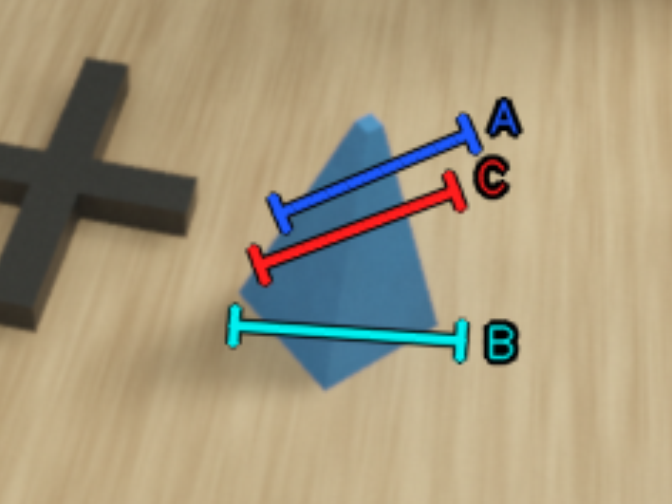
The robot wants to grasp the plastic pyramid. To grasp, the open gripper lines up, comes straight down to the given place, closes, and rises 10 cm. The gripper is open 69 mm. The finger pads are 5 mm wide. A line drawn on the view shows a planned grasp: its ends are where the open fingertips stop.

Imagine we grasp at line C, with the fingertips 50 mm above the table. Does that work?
Yes.
